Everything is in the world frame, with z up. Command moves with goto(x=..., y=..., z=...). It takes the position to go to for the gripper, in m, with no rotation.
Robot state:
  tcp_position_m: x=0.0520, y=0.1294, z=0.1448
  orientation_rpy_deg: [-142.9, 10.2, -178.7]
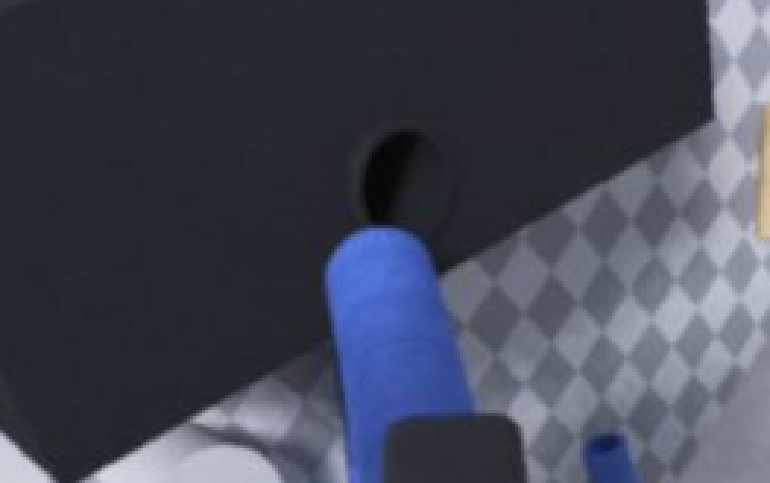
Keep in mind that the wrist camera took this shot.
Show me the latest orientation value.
[-142.9, 10.2, -178.7]
